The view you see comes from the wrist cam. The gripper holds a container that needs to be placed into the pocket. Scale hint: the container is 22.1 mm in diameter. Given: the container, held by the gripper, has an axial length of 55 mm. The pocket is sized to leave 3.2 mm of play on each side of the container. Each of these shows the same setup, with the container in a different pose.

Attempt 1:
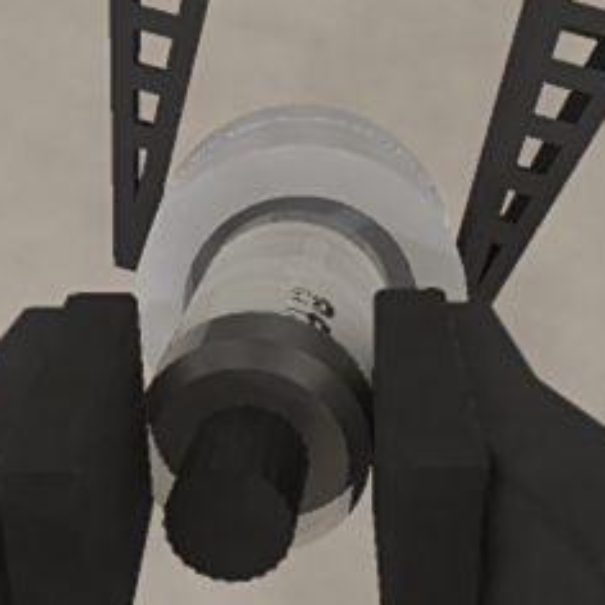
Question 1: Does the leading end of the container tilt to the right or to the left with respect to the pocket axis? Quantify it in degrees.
Right, 6°

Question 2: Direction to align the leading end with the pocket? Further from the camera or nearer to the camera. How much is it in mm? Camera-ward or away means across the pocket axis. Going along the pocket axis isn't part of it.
Further, 2.5 mm
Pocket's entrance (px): [300, 310]
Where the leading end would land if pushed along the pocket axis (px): [299, 290]

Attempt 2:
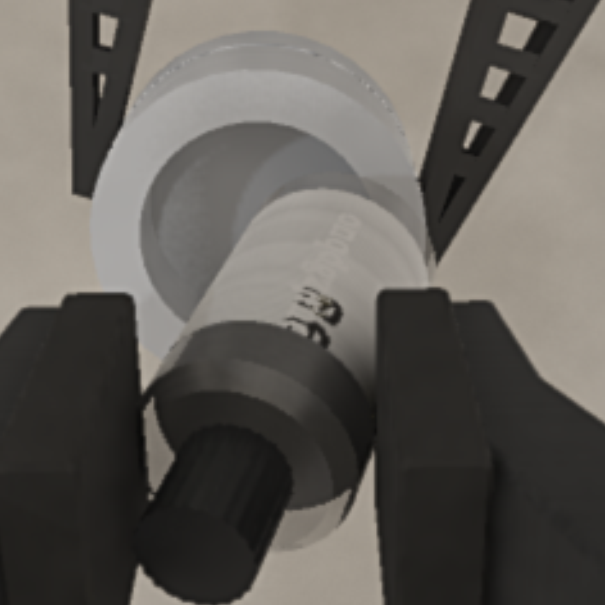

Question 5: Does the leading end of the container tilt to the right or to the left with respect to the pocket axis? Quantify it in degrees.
Right, 14°

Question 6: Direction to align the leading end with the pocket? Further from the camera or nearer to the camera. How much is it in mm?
Further, 0.3 mm
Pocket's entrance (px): [257, 239]
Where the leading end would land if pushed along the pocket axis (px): [343, 238]

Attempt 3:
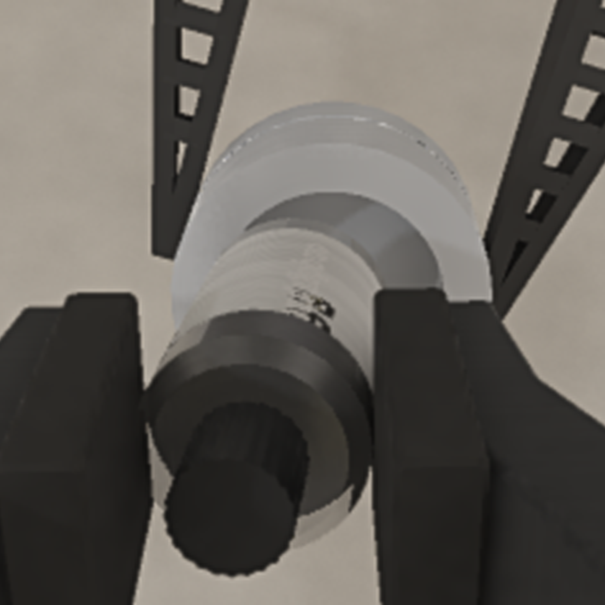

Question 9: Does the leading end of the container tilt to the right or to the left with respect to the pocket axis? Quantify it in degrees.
Right, 4°

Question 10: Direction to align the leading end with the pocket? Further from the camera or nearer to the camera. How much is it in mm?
Further, 2.5 mm
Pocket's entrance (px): [330, 302]
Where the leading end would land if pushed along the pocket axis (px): [300, 281]

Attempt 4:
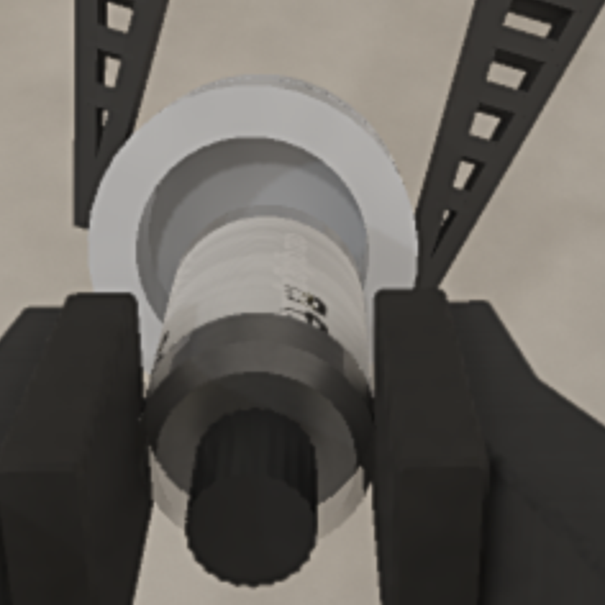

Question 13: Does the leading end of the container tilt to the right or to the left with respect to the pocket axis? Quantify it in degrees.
Left, 1°

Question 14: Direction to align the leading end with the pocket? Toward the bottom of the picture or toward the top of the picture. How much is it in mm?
Up, 3.1 mm
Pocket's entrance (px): [252, 255]
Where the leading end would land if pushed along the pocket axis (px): [270, 280]

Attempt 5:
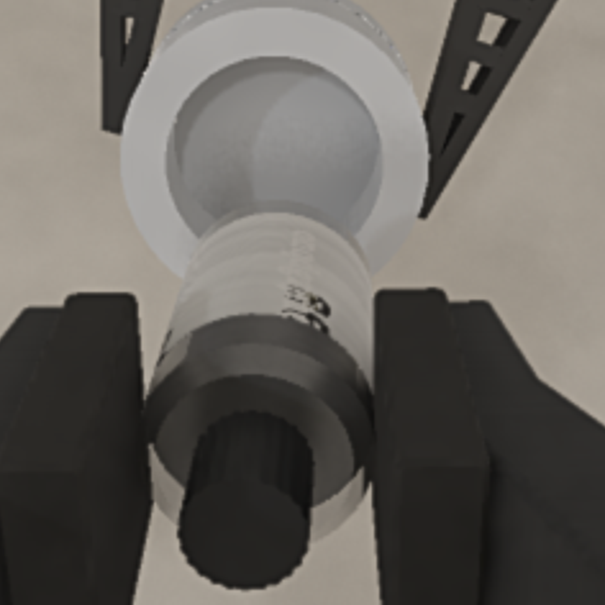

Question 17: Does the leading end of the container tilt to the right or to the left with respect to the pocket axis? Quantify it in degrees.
Right, 2°

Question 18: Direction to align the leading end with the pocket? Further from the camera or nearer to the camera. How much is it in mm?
Nearer, 7.9 mm
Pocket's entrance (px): [274, 166]
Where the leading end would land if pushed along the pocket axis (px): [283, 225]

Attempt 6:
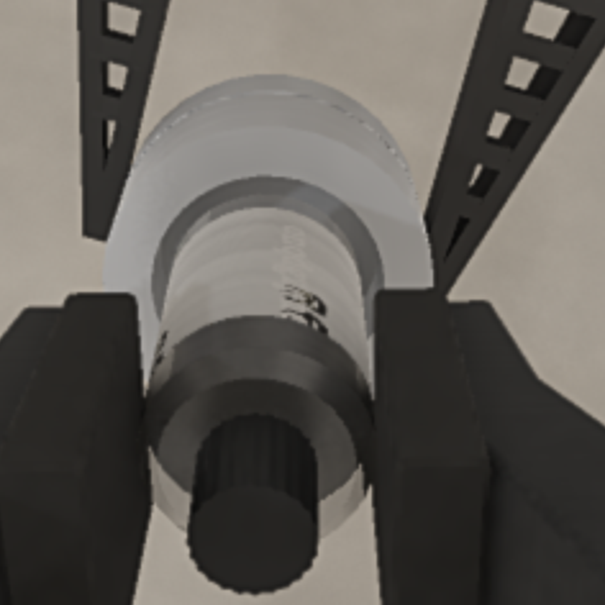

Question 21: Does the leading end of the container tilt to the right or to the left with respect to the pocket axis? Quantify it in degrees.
0°

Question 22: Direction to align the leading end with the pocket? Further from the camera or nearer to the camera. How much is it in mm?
Further, 3.0 mm
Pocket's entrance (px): [268, 288]
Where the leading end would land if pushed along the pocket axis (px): [266, 265]

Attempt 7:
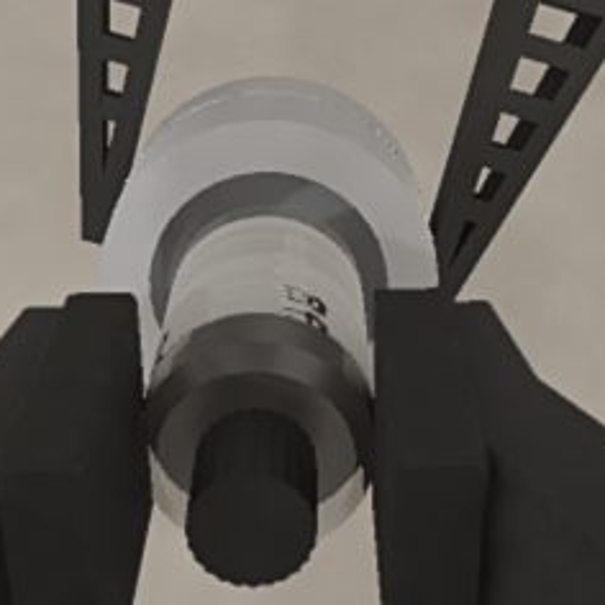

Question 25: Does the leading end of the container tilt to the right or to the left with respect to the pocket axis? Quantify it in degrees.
0°

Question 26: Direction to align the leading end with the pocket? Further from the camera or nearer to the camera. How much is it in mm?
0.0 mm
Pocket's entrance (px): [268, 288]
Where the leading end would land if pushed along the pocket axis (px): [268, 288]

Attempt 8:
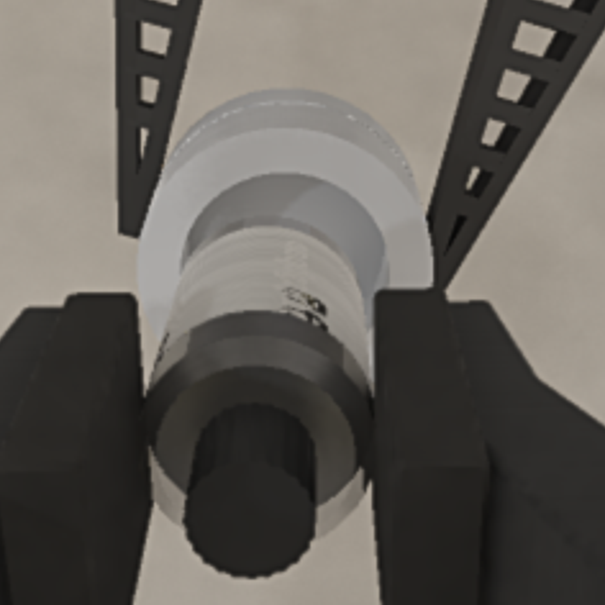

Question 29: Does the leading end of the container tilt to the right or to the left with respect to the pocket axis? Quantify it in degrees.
0°

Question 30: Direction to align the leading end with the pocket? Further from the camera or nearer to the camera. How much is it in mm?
Further, 4.8 mm
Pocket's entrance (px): [285, 274]
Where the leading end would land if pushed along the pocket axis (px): [274, 240]
